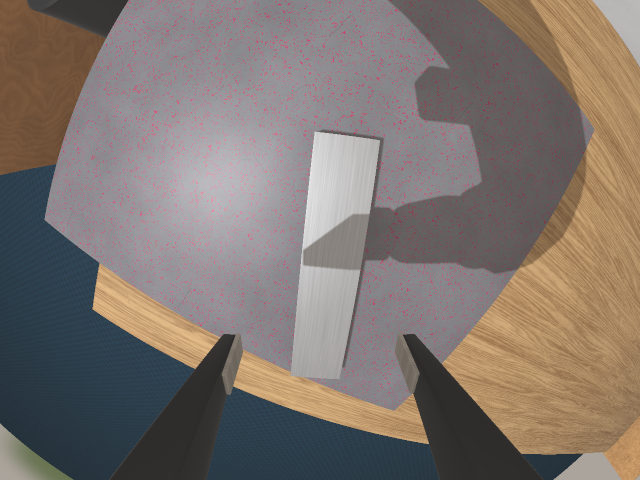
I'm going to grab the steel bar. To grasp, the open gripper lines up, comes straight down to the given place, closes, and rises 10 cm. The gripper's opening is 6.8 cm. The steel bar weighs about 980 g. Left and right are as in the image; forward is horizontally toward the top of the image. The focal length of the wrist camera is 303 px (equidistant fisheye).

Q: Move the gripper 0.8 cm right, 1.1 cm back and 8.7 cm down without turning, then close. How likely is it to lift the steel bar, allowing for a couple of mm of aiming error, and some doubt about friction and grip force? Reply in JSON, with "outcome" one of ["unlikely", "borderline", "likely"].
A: {"outcome": "borderline"}
